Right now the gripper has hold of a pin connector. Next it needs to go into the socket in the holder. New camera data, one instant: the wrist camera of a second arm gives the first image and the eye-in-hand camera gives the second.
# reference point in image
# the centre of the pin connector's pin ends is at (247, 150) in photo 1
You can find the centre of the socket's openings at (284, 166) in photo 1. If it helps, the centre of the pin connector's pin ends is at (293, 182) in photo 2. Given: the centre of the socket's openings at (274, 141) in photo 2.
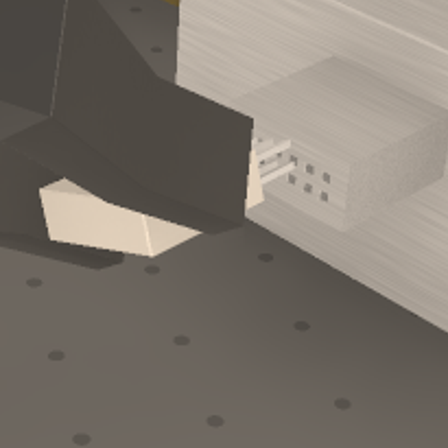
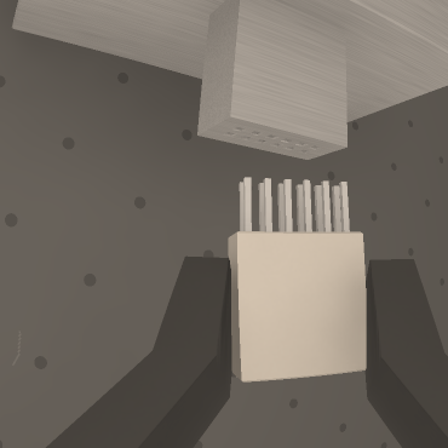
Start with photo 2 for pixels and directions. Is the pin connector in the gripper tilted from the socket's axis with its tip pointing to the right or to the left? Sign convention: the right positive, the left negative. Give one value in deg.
-3
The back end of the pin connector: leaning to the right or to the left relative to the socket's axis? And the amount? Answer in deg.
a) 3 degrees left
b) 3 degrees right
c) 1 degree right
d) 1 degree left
b
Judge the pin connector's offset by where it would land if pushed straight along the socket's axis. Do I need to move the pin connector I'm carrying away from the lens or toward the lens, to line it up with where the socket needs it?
I need to move it away from the lens.
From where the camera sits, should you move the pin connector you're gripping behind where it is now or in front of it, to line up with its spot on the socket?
Behind
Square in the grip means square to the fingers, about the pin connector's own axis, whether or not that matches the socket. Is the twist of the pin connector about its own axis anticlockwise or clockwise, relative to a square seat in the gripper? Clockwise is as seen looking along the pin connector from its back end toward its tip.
Clockwise
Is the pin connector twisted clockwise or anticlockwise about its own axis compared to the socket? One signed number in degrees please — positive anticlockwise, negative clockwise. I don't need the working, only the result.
19
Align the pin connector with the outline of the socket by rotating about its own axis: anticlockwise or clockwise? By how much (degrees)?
Clockwise, 19 degrees
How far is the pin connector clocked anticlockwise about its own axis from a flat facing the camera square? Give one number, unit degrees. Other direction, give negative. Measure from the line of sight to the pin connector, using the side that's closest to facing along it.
-18
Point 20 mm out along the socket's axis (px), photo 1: (196, 208)
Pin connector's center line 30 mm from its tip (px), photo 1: (109, 214)
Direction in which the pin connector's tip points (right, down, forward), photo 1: [0.67, -0.36, 0.65]
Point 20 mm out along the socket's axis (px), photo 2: (271, 245)
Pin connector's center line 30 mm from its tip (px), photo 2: (299, 354)
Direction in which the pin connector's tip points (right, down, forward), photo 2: [-0.04, -0.97, 0.25]
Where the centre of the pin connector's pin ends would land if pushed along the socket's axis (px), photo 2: (294, 133)
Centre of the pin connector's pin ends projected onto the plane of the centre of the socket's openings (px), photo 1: (287, 131)
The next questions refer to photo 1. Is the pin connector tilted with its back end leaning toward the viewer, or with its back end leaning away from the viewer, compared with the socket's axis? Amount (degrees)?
Toward, 3 degrees
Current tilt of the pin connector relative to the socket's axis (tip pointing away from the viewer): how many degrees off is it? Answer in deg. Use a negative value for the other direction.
3
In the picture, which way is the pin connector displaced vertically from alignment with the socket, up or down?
Up
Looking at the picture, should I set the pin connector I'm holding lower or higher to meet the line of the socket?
lower
